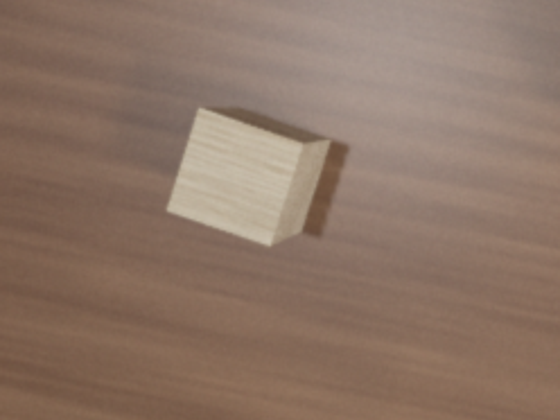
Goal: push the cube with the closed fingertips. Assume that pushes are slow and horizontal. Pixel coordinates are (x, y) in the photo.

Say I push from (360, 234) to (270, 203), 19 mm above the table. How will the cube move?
It slides, and turns clockwise by about 20° (seen from above).
